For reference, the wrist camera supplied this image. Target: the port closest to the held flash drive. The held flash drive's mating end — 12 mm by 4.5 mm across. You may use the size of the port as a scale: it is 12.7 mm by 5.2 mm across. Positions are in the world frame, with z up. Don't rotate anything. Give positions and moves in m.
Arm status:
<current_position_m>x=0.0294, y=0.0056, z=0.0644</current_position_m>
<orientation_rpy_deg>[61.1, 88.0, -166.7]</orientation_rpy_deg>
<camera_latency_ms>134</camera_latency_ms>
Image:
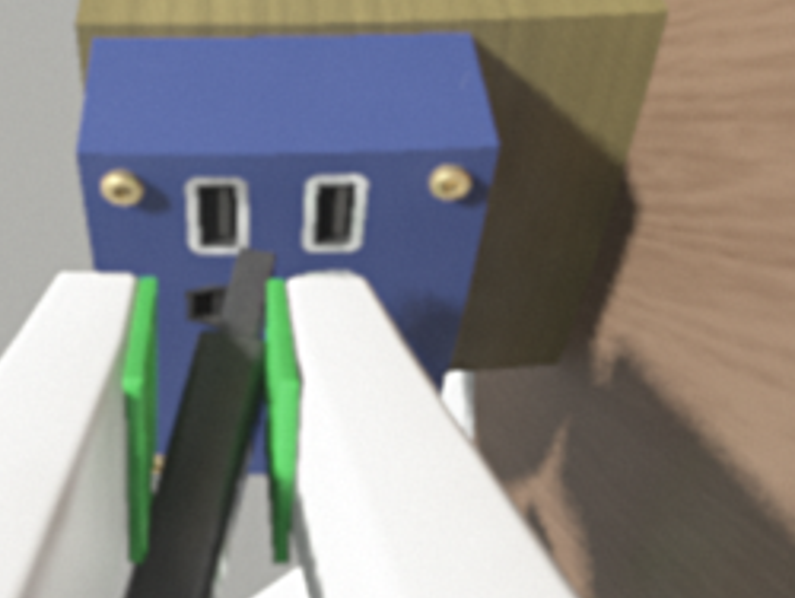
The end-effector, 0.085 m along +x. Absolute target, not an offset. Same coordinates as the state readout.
x=0.1144, y=0.0056, z=0.0644
